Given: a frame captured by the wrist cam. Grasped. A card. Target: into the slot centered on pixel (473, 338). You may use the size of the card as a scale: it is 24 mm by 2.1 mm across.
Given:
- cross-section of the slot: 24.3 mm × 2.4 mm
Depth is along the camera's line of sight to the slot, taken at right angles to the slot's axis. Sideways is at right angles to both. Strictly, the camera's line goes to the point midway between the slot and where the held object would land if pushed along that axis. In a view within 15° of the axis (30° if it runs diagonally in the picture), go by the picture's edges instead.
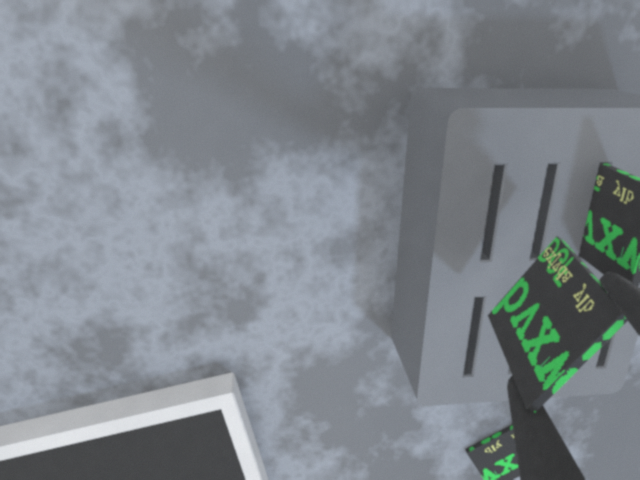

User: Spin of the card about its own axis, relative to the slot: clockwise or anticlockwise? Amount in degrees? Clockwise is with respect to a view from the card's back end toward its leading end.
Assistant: clockwise, 30.0°

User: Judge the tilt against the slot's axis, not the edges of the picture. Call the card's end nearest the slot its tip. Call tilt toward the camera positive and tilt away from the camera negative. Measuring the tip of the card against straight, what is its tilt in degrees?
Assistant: -6.8°

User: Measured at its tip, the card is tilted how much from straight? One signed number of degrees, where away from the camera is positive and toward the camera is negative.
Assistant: +6.8°

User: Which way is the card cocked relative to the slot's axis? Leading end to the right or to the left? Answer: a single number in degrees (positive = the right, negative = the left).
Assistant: 8.0

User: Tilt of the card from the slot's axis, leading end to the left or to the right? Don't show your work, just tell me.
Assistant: right

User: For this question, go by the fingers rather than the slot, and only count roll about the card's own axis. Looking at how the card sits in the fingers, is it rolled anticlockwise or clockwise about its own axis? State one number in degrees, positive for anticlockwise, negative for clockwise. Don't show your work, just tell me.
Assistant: -2.7

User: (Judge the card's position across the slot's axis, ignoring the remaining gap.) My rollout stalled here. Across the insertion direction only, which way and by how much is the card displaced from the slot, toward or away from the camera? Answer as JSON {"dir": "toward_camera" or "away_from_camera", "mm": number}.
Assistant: {"dir": "toward_camera", "mm": 15.9}

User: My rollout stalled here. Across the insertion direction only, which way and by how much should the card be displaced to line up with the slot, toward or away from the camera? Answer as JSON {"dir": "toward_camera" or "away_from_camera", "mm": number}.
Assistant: {"dir": "away_from_camera", "mm": 15.9}
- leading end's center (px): (524, 278)
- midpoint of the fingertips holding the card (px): (562, 333)
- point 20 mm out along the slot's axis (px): (506, 387)
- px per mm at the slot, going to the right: 3.8
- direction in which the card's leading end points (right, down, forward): [0.06, -0.39, 0.92]
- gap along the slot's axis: 12.5 mm
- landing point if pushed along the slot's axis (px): (501, 255)
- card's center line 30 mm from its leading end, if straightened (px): (602, 358)
